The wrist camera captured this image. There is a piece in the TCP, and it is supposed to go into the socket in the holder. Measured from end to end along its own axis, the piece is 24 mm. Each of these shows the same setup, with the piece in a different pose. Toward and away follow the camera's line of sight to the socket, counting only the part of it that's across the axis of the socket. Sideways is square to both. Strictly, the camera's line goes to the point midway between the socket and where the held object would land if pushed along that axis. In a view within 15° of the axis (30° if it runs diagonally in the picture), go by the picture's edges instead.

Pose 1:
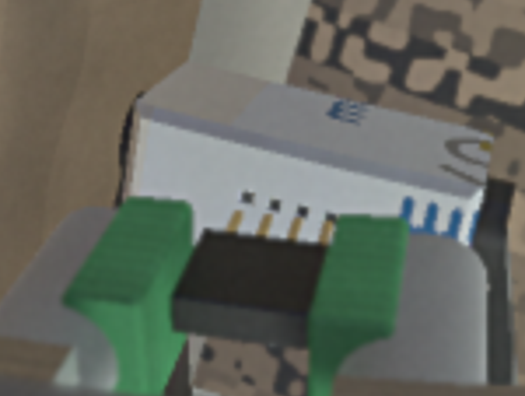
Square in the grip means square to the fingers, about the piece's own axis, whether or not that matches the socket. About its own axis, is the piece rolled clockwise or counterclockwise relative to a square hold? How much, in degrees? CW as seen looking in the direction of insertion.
Clockwise, 3 degrees

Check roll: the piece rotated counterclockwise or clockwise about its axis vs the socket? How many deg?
Counterclockwise, 6 degrees

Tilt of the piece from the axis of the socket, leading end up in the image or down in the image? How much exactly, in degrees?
Up, 5 degrees
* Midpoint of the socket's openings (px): x=287, y=208
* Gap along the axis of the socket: 7 mm

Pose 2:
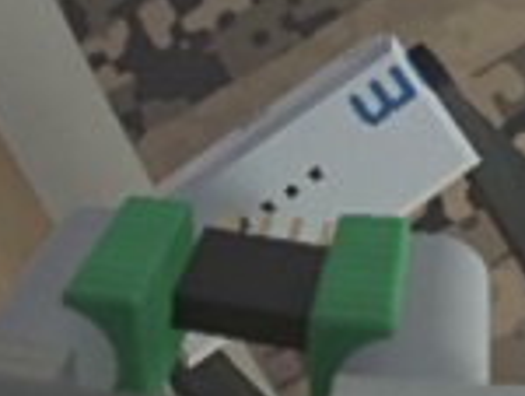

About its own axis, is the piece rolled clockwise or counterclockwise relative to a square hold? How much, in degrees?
Clockwise, 6 degrees

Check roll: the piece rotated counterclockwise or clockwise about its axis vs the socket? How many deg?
Clockwise, 42 degrees

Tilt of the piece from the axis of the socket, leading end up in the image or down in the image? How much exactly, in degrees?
Up, 17 degrees
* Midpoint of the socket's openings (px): x=279, y=199

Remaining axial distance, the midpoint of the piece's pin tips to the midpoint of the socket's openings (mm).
Can't tell exactly from nearly end-on: probably 0 to 11 mm. A look from the side would help.

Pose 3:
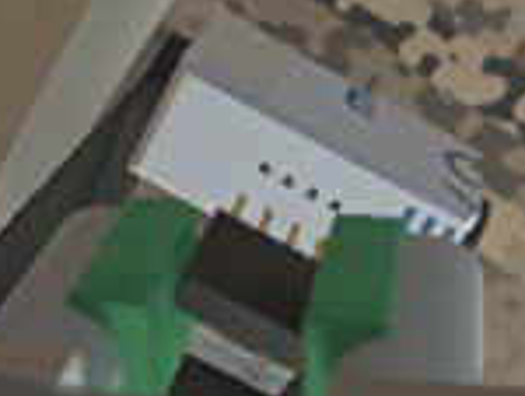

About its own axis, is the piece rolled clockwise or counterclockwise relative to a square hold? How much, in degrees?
Clockwise, 27 degrees

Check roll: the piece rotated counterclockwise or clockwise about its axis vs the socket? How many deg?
0 degrees

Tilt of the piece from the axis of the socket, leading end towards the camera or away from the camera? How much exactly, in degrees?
0 degrees
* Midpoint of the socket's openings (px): x=299, y=187
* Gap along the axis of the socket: 18 mm

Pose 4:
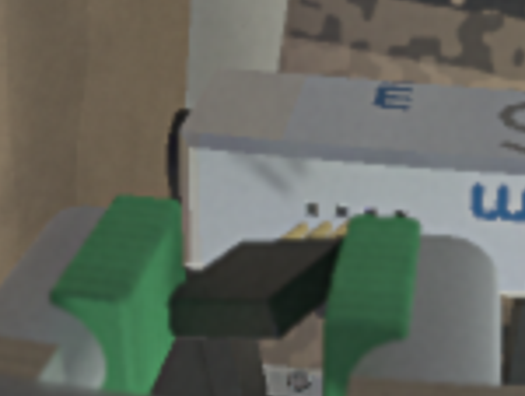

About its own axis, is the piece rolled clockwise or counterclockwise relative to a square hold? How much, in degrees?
Counterclockwise, 21 degrees

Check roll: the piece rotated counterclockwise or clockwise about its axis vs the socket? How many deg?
Counterclockwise, 22 degrees
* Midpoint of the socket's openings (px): x=354, y=213
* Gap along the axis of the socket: 5 mm
